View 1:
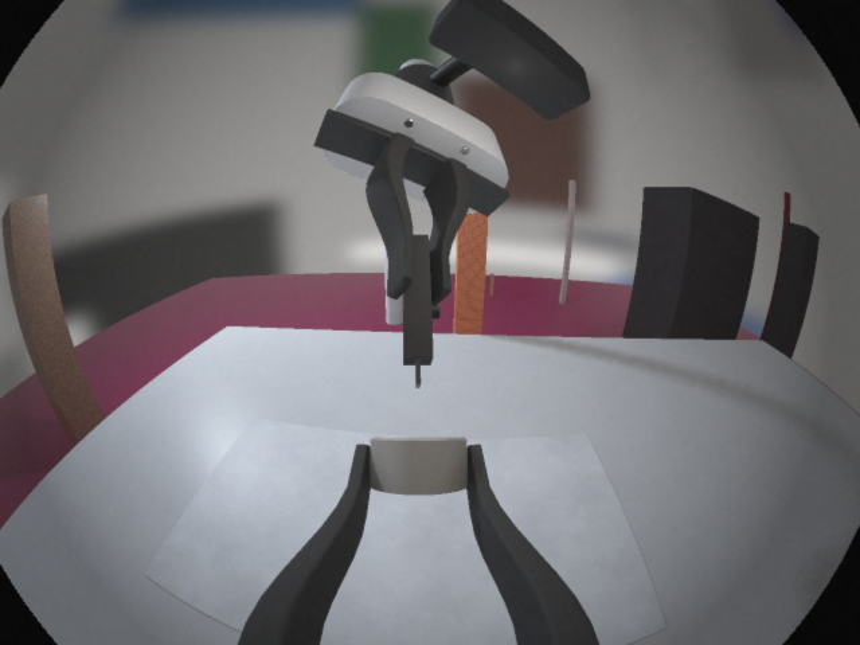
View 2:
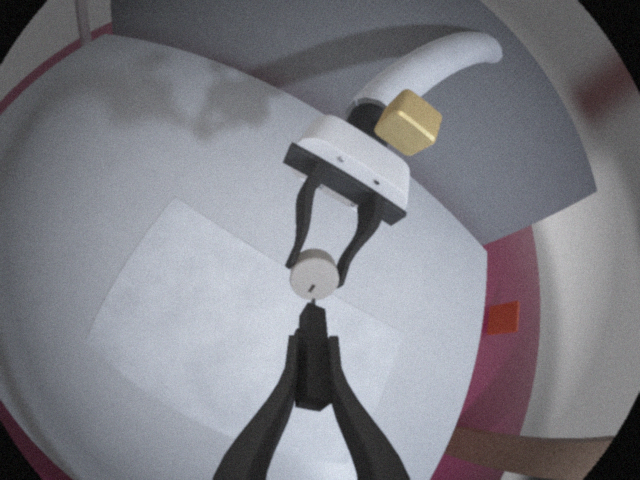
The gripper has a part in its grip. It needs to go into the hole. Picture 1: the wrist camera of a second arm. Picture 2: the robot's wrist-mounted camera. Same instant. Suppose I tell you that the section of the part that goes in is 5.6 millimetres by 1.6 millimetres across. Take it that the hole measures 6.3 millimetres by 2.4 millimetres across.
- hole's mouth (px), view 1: (414, 437)
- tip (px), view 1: (418, 386)
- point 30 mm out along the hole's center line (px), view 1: (415, 352)
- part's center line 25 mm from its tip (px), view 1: (417, 319)
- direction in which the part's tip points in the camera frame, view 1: [0.02, 0.92, -0.40]
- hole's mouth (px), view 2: (311, 288)
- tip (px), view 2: (311, 301)
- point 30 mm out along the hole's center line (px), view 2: (312, 318)
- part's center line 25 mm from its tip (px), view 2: (312, 333)
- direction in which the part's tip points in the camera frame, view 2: [-0.01, -0.38, 0.92]
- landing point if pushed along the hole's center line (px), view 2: (311, 285)
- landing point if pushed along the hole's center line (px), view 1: (418, 437)

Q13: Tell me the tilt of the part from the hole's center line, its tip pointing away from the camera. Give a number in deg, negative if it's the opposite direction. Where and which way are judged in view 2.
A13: -3

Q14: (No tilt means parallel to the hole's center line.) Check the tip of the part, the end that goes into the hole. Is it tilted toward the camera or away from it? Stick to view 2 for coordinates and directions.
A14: Toward the camera

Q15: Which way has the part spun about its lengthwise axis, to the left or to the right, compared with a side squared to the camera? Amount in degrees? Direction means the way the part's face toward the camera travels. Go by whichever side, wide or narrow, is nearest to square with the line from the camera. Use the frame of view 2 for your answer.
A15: Hard to tell from this view: somewhere between 19° right and 50° right. I'd look again from closer, or from another side.

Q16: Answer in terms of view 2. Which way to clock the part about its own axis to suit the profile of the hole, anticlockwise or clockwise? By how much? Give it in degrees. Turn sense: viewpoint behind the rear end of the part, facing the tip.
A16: Unclear from this view: somewhere between 7° clockwise and 24° anticlockwise. A closer look or another angle would help.

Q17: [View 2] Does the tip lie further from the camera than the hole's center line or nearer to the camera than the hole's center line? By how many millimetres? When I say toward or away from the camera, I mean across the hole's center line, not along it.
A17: 2.0 mm nearer

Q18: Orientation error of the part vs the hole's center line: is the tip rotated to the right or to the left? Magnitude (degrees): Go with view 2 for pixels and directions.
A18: 0°

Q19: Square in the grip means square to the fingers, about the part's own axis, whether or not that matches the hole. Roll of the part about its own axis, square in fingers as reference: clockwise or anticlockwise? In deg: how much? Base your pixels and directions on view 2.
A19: Hard to tell from this view: somewhere between 45° clockwise and 13° clockwise. I'd look again from closer, or from another side.
